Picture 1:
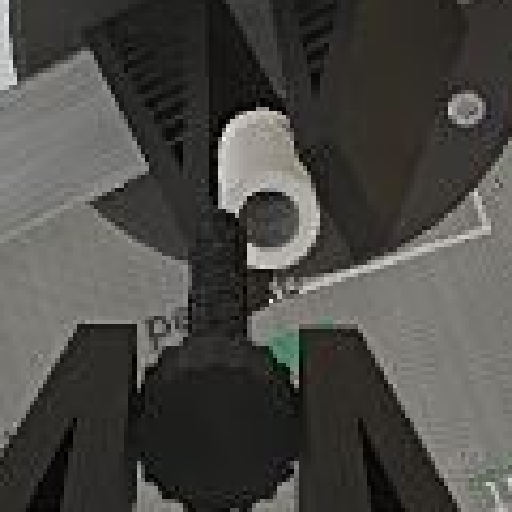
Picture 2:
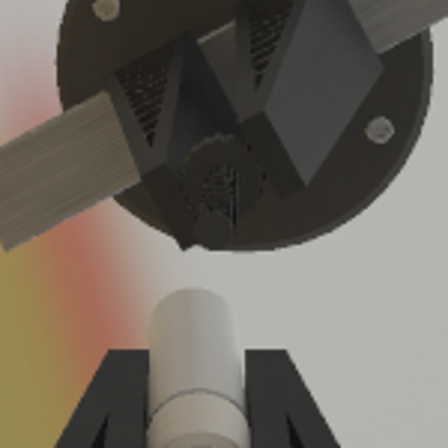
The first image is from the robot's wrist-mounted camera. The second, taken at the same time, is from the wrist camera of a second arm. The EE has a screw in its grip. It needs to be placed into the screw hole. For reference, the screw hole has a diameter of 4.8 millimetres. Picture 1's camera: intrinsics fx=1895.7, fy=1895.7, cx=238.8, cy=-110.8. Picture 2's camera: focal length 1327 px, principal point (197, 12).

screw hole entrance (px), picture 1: (269, 219)
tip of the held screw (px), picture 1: (219, 234)
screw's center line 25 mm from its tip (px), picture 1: (217, 420)
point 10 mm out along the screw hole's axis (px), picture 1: (273, 256)
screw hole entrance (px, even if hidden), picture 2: (192, 328)
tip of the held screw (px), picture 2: (213, 231)
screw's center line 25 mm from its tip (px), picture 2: (223, 177)
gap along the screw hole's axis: 12.4 mm
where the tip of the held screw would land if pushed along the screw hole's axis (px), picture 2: (219, 287)
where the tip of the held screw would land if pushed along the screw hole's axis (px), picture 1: (218, 190)
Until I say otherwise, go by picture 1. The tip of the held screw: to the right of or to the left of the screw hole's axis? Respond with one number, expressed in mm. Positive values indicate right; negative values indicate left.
-3.8
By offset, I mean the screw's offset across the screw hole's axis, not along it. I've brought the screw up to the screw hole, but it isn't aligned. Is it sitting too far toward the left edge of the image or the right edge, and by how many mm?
The left edge, 3.8 mm
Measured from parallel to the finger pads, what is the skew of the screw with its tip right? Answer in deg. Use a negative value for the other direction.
0
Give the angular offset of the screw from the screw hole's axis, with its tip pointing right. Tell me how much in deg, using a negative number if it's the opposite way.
0
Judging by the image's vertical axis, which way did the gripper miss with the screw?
Up
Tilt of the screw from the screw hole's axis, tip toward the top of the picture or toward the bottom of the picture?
up
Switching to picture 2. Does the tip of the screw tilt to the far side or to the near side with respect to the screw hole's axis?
near side
